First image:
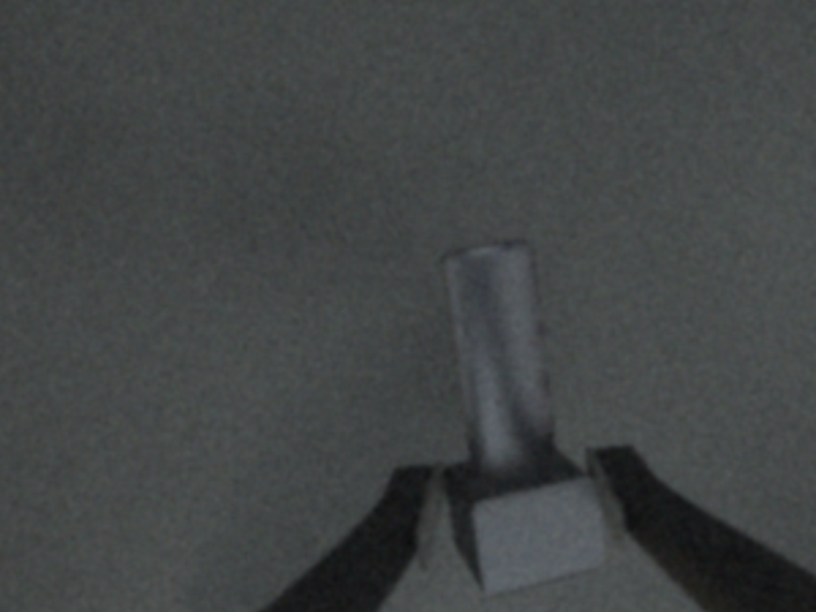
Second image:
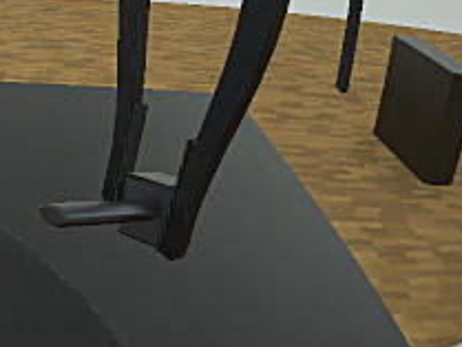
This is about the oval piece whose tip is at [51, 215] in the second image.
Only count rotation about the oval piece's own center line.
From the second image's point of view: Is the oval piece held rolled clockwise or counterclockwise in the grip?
counterclockwise

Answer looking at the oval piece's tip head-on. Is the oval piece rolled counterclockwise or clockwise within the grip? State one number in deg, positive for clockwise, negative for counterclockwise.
-16
